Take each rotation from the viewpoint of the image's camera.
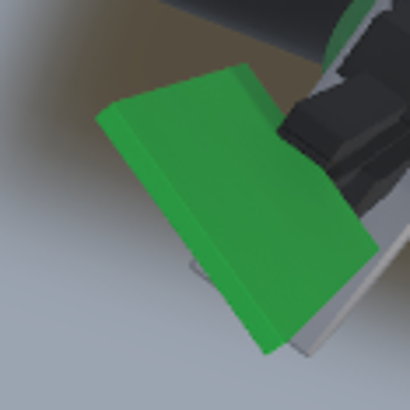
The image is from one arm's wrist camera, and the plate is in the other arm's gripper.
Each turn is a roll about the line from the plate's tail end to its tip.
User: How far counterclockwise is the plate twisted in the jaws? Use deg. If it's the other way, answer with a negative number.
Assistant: -17.7
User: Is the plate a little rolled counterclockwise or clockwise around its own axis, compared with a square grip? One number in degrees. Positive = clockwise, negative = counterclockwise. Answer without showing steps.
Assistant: +17.7
